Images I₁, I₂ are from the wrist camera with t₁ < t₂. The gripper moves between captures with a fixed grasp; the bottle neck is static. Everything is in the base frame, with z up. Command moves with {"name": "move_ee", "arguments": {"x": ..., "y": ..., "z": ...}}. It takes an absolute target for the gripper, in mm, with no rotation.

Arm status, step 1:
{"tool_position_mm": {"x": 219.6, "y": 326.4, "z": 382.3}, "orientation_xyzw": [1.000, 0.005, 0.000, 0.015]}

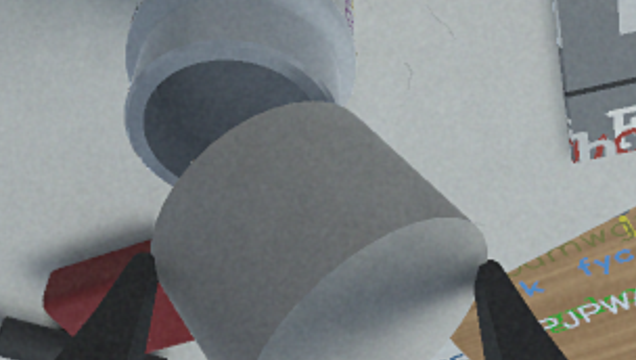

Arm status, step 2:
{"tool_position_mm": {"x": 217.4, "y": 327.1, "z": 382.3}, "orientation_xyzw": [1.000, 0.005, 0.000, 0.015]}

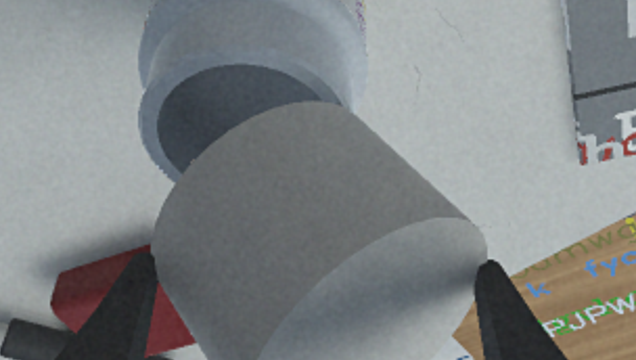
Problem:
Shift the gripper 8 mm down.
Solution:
{"name": "move_ee", "arguments": {"x": 217.4, "y": 327.1, "z": 374.3}}
